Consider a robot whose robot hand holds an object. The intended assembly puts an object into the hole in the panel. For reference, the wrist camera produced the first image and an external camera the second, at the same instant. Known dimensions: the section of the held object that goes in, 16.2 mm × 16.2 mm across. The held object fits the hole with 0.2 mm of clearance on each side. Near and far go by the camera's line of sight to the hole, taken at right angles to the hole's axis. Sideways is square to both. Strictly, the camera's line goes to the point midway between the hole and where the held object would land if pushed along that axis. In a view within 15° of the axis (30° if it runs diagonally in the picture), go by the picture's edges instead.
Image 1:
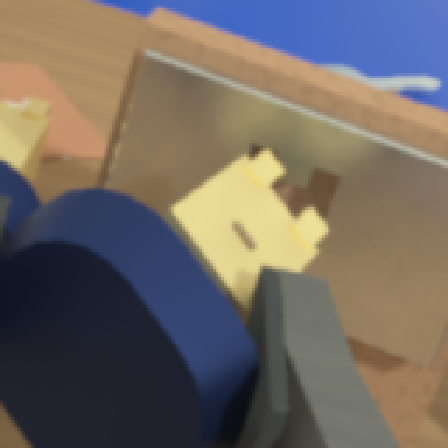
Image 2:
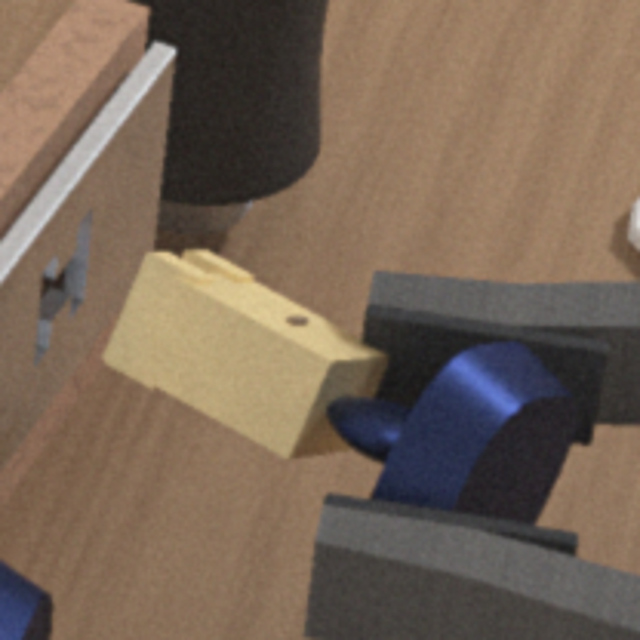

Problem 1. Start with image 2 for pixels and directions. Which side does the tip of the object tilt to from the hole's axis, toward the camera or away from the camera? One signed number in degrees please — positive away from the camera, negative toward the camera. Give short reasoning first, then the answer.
If it were straight, the object would be seen about 75° from end-on
It's seen about 67° from end-on
Its tail end leans 75 - 67 = 8° toward the camera, so its tip points away from the camera
So: 8
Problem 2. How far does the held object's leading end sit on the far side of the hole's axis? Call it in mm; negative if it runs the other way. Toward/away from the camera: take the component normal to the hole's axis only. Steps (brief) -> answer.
Image 2: tip at (151, 303), hole at (63, 287)
Image 1: tip at (265, 213), hole at (281, 200)
Let g be the gap along the axis, d the offset away from image 2's camera, and s the offset downward in image 2
s ≈ -1.7 mm
In image 2 it looks 11.8 mm out along the axis: 0.96 g + 0.28 d = 11.8
In image 1 it looks -1.4 mm across the axis (right is positive): 0.81 d - 0.58 s = -1.4
Solving: g = 13.2 mm, d = -2.9 mm
So: -2.9
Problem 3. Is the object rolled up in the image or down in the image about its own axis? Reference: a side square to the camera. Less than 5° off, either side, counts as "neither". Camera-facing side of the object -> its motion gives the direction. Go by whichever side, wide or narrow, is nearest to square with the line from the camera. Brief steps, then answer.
Across its tip, its midline runs from (129, 355) to (173, 251)
Square to the camera, that would run from (123, 354) to (178, 252)
So it's rolled about 14° down in the image
So: down
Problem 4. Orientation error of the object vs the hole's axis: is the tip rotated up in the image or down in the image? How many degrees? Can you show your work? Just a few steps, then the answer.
Tip at (151, 303)
50 mm back along its center line: (462, 473)
If it were straight, that would be at (500, 423)
The difference has a component of 59.4 px down in the image
At about 7.72 px/mm, that's 59.4 / 7.72 = 7.7 mm
Its tail end leans asin(7.7 / 50) = 9° that way, so its tip points up in the image
So: up, 9°
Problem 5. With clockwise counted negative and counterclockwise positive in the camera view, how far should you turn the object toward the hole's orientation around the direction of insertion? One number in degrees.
+30°
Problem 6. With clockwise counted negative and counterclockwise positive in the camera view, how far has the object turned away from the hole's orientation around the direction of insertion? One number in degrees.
-30°
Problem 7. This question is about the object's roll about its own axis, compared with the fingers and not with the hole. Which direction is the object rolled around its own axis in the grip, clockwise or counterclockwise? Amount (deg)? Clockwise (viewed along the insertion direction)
clockwise, 29°
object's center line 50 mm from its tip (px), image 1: (108, 348)
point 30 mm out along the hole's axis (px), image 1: (243, 280)
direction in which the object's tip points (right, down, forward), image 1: [0.43, -0.19, 0.88]
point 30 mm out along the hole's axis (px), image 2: (268, 357)
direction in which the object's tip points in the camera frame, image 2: [-0.80, -0.47, 0.38]
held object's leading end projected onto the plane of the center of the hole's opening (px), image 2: (61, 272)
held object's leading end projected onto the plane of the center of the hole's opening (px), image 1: (280, 181)
